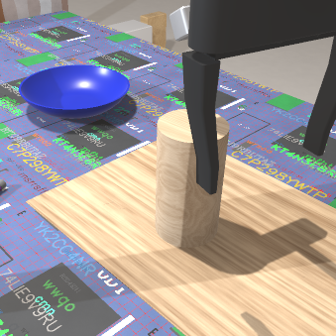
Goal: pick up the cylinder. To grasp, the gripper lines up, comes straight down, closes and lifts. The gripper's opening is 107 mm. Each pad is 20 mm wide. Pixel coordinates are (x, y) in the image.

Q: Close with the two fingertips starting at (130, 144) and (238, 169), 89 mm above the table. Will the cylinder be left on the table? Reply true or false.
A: false
